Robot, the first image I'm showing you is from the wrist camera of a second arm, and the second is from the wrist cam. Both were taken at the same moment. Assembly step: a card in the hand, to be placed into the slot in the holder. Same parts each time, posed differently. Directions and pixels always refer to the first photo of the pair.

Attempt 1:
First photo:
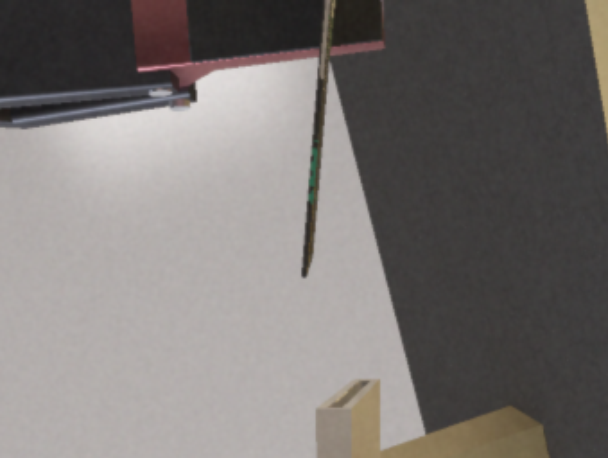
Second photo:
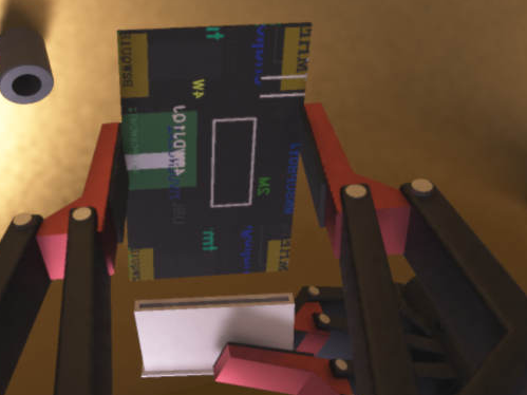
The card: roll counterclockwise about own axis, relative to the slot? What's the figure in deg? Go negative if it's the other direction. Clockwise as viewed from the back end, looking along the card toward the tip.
7
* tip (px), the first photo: (307, 266)
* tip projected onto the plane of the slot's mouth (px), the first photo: (310, 392)
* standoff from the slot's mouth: 22 mm

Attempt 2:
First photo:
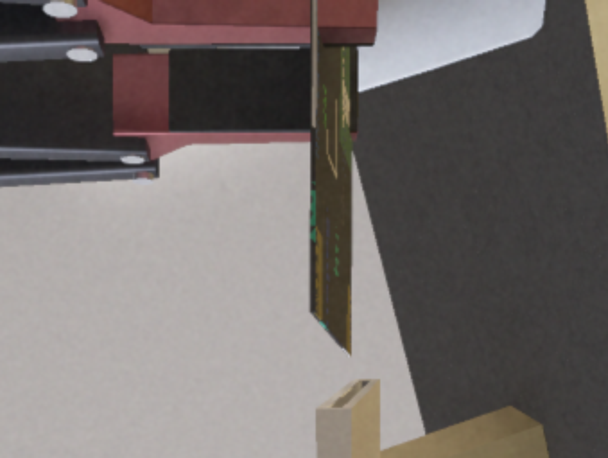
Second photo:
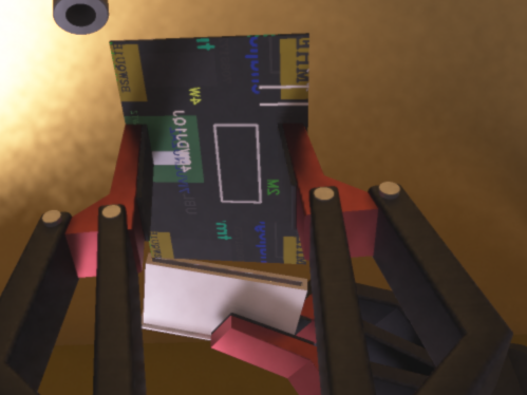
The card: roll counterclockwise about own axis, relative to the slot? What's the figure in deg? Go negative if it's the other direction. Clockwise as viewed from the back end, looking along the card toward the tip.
0
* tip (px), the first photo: (333, 338)
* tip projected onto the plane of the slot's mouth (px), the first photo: (334, 391)
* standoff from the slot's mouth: 9 mm
